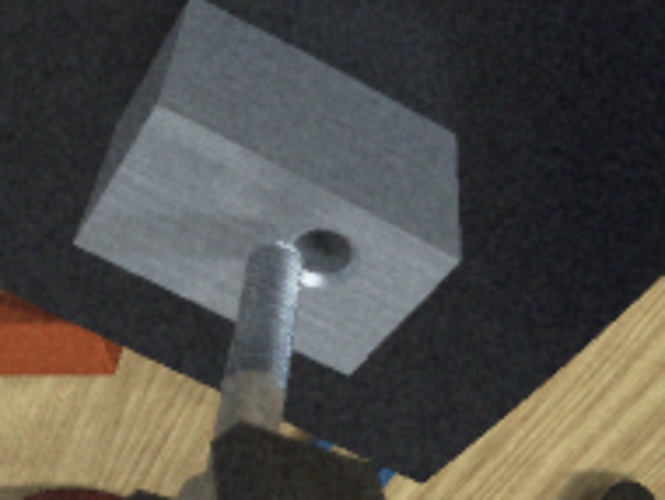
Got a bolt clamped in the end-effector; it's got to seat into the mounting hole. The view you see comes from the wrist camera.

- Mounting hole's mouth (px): (321, 258)
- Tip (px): (275, 261)
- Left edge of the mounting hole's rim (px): (290, 254)
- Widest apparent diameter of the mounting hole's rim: 61 px
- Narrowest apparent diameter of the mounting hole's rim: 45 px
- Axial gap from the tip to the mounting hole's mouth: 5.2 mm
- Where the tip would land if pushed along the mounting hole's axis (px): (279, 236)
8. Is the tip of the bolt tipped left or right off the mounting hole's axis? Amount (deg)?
Left, 0.1 deg
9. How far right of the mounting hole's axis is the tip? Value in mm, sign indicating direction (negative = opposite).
-6.3
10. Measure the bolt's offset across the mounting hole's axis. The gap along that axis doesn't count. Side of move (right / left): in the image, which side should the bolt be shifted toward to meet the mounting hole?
Right
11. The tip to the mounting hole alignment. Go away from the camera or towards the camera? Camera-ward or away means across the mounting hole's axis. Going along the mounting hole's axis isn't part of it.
Away
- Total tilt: 1.3 deg
